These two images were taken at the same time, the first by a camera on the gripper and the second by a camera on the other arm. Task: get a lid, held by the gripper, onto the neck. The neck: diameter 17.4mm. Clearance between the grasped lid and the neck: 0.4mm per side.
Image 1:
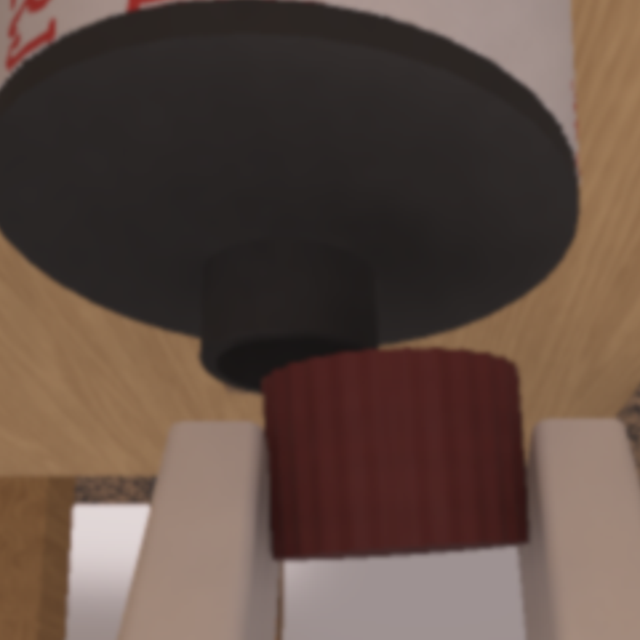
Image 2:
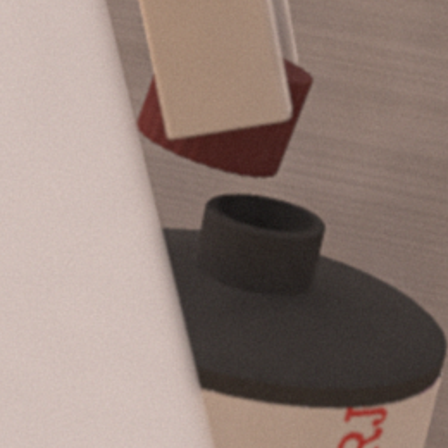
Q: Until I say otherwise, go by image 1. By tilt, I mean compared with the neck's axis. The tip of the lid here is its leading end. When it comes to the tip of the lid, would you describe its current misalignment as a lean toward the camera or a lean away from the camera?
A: Toward
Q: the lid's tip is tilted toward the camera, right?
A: yes
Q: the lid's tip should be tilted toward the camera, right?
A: no
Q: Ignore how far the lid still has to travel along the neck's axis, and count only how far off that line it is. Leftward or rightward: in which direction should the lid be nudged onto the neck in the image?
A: Leftward
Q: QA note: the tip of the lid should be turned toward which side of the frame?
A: Right
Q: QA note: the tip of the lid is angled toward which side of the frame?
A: Left
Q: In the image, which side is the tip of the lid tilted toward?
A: Left
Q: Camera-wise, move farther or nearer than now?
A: Farther
